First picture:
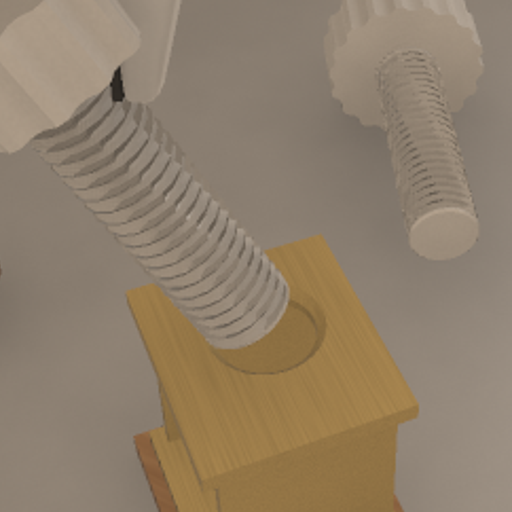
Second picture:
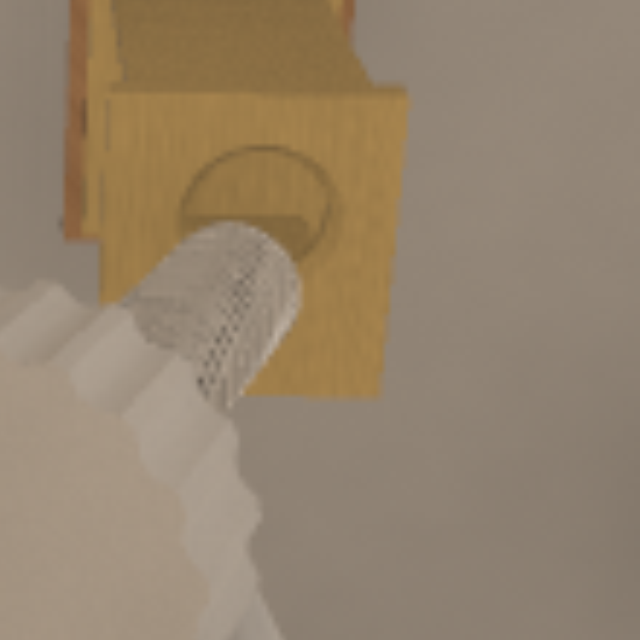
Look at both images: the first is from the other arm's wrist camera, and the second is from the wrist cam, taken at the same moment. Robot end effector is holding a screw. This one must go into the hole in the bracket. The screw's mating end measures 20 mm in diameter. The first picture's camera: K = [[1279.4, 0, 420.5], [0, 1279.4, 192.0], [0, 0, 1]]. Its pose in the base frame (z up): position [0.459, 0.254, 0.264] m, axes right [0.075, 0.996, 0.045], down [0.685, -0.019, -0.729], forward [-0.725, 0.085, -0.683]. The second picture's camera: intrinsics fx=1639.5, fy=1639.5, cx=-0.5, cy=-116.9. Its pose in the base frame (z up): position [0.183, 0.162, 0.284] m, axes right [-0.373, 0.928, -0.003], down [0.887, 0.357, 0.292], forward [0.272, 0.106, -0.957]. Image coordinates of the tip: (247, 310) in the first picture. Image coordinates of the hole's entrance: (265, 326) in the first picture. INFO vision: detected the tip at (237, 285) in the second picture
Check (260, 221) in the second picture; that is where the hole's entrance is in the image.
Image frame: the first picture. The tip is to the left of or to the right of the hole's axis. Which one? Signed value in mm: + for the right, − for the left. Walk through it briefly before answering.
Tip at (247, 310), hole at (265, 326)
Gap along the axis ≈ 11.6 mm
Pushed straight in, it lands at (250, 348)
Its miss has a component of 16.5 px to the left
Scale that way ≈ 4.87 px/mm
Offset = 16.5 / 4.87 = 3.4 mm
Answer: -3.4

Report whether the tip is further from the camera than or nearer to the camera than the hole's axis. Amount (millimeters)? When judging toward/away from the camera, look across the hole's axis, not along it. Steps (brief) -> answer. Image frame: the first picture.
The first picture: tip at (247, 310), hole at (265, 326)
The second picture: tip at (237, 285), hole at (260, 221)
Let g be the gap along the axis, d the offset away from the first picture's camera, and s the offset to the right in the first picture
s ≈ -3.4 mm
In the first picture it looks 3.4 mm out along the axis: 0.65 g + 0.76 d + 0.01 s = 3.4
In the second picture it looks 7.9 mm out along the axis: 0.5 g - 0.7 d + 0.51 s = 7.9
Solving: g = 11.6 mm, d = -5.4 mm
Answer: 5.4 mm nearer

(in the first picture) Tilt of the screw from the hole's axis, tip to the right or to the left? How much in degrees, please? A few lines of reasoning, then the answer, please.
Tip at (247, 310)
50 mm back along its center line: (105, 143)
If it were straight, that would be at (234, 118)
The difference has a component of 132.0 px to the left
At about 5.87 px/mm, that's 132.0 / 5.87 = 22.5 mm
Its back end leans asin(22.5 / 50) = 27° that way, so its tip points to the right
Answer: 27° right
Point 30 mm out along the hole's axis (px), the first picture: (259, 224)
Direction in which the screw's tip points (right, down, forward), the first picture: [0.41, 0.64, 0.65]
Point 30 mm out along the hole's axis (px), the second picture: (293, 329)
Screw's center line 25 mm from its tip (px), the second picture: (182, 345)
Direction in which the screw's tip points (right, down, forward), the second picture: [0.42, -0.10, 0.90]
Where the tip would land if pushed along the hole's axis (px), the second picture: (226, 245)

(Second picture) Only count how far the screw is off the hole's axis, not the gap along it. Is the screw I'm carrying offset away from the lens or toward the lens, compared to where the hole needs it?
It's offset away from the lens.

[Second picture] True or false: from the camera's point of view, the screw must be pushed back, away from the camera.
False
